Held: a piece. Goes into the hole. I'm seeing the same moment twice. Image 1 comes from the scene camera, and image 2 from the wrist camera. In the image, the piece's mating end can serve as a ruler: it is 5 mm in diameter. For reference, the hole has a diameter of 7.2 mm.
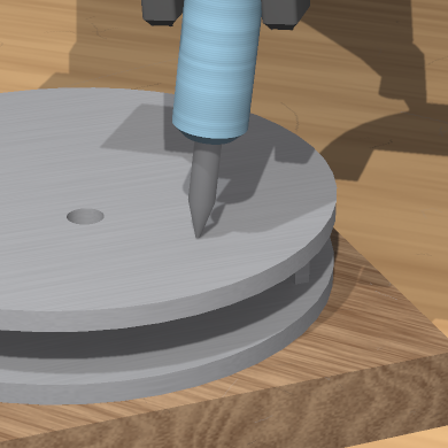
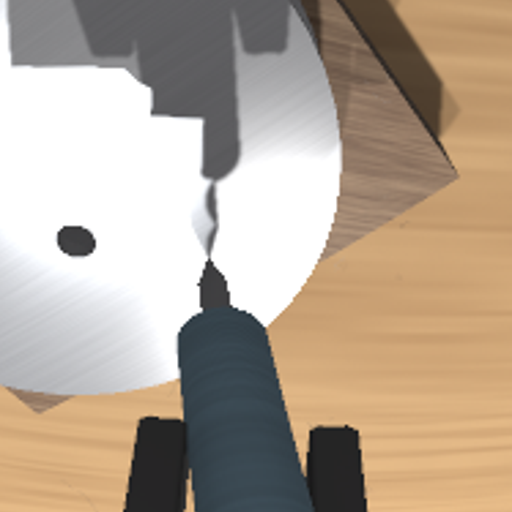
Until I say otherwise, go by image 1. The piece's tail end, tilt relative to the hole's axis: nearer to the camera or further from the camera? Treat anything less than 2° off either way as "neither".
neither

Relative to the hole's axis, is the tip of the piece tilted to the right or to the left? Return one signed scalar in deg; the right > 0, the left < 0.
-5

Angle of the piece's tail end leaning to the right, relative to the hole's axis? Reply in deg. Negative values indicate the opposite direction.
5

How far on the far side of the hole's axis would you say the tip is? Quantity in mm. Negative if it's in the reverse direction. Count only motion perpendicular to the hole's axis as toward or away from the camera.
-10.0

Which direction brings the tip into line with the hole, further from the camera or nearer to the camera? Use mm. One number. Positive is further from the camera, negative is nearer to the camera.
10.0
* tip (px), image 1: (197, 237)
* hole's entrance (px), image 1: (85, 216)
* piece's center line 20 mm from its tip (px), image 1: (208, 137)
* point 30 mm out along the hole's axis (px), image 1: (81, 68)
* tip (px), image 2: (209, 259)
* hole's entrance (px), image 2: (75, 241)
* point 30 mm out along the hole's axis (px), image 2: (47, 359)
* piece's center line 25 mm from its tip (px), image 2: (223, 351)
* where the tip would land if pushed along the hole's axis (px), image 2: (209, 259)
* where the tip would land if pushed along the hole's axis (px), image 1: (197, 238)

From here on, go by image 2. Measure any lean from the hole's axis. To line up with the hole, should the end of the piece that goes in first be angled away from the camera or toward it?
toward
